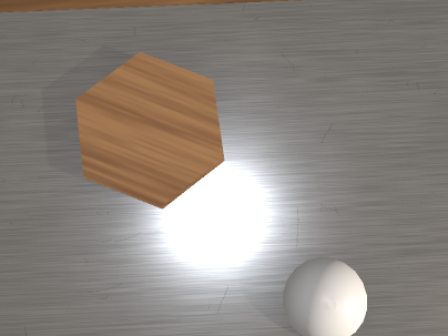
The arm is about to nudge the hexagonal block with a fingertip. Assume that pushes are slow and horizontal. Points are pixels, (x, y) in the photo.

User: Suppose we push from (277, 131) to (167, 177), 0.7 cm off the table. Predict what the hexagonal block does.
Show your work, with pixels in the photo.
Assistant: In the photo, it goes mostly left.
The center of mass is at (151, 130).
The push's line passes below the center of mass.
Pushing left, below the center of mass, turns it clockwise.
Answer: It slides, and turns clockwise by about 35° (seen from above).
